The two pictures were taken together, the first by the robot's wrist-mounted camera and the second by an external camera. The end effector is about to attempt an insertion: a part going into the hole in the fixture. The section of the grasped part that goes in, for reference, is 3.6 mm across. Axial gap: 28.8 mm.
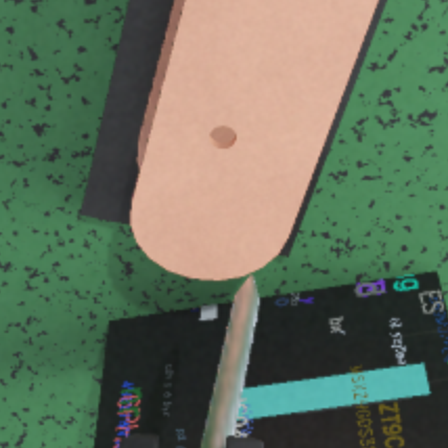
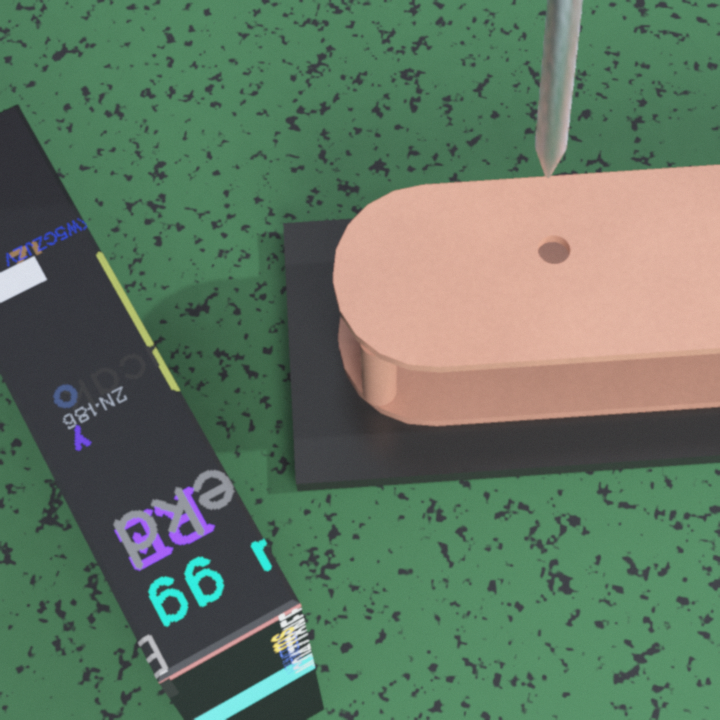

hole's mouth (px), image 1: (222, 137)
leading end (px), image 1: (251, 276)
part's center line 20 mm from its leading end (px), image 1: (232, 370)
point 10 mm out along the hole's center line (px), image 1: (223, 172)
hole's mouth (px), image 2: (554, 249)
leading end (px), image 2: (547, 176)
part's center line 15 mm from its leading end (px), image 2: (556, 88)
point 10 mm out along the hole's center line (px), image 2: (561, 213)
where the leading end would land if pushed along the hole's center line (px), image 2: (528, 286)
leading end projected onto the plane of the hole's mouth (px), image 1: (247, 164)

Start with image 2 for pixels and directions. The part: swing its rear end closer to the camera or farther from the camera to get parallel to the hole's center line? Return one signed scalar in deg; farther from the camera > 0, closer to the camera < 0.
-9

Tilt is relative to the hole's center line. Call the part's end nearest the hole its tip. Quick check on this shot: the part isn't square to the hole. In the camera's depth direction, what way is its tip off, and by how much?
Toward the camera, 9°

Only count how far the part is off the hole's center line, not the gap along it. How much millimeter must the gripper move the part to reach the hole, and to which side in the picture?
3 mm to the right

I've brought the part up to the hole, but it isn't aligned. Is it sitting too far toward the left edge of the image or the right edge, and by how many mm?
The left edge, 3 mm

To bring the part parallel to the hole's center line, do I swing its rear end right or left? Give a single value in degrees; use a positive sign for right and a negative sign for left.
3

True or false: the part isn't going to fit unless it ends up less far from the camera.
False

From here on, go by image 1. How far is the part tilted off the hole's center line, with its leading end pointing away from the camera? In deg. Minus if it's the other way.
2

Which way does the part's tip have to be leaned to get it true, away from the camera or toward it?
Toward

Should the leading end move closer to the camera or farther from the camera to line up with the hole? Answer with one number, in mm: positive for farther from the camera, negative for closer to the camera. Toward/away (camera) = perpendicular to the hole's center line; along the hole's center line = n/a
-5

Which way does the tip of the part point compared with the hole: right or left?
Right

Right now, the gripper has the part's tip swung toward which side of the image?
Right
